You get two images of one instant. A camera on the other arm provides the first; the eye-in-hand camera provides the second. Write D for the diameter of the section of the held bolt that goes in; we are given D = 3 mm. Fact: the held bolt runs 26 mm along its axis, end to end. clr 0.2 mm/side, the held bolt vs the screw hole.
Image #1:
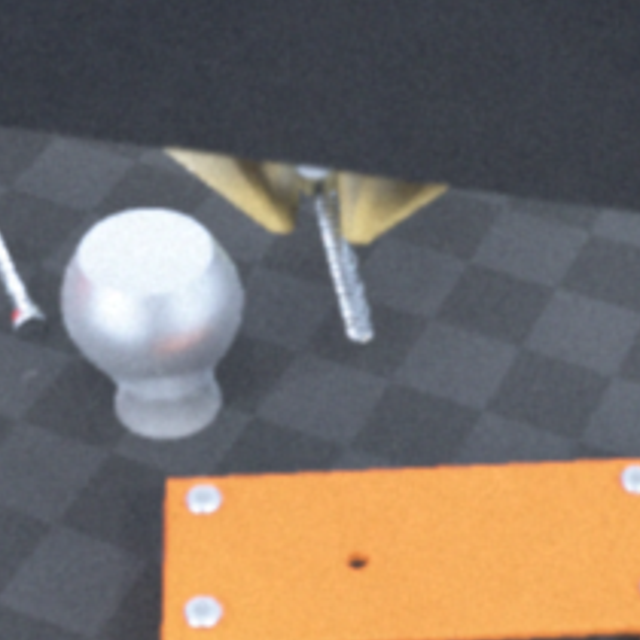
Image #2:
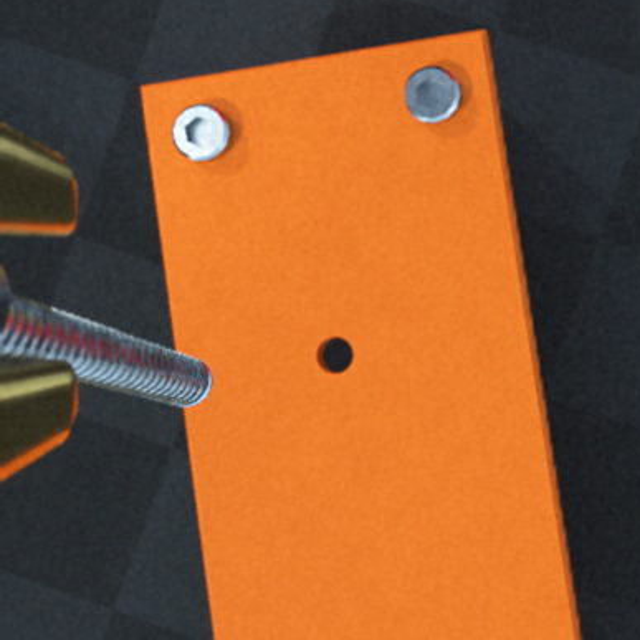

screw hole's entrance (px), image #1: (357, 560)
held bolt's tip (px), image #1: (361, 334)
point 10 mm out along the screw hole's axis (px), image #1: (355, 514)
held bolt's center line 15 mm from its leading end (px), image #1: (338, 240)
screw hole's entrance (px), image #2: (334, 355)
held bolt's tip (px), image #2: (189, 382)
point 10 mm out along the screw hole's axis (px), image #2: (298, 357)
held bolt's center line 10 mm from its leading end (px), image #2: (106, 358)
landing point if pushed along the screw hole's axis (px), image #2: (373, 366)
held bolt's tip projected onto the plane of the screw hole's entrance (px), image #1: (366, 543)
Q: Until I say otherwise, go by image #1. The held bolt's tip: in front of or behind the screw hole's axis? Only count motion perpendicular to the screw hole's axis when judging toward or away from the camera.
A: behind
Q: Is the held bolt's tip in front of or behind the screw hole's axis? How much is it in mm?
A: behind, 3.3 mm
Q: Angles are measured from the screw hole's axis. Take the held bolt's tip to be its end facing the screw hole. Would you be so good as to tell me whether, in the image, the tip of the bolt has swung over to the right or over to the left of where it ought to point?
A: It has swung 9° over to the right.
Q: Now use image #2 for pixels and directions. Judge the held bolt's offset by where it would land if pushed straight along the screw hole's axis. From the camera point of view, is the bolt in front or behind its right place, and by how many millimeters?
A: In front, 3.4 mm
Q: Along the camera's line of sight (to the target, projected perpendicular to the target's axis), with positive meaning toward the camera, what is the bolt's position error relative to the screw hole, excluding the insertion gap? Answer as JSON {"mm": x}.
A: {"mm": 3.4}
